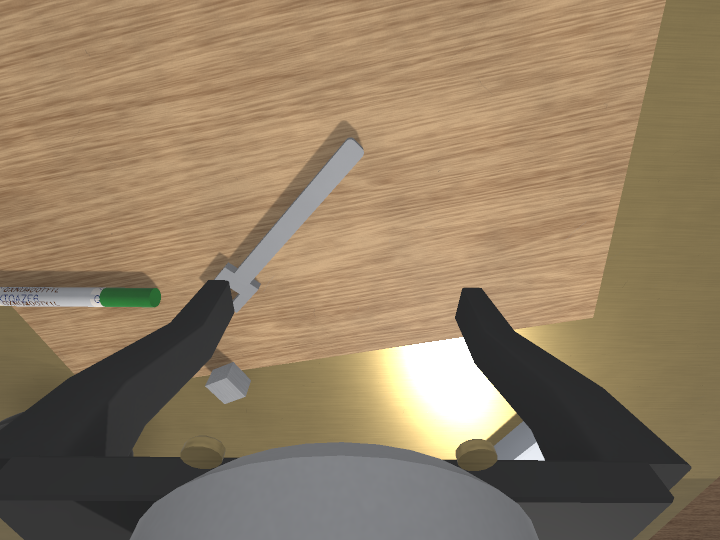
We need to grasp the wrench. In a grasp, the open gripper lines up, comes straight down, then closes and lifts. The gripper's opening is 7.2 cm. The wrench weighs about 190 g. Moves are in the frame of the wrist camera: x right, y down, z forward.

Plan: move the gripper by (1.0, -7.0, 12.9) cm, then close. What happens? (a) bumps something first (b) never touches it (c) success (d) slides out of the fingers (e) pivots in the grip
a

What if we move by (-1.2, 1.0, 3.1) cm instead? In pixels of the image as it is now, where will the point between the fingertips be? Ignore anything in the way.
(320, 317)

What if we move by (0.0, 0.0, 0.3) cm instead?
(347, 299)

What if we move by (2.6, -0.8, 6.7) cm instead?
(400, 272)

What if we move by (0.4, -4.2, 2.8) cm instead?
(360, 190)

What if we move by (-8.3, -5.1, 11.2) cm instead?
(228, 208)

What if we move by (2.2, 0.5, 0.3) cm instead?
(415, 314)

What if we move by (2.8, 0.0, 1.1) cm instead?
(427, 297)
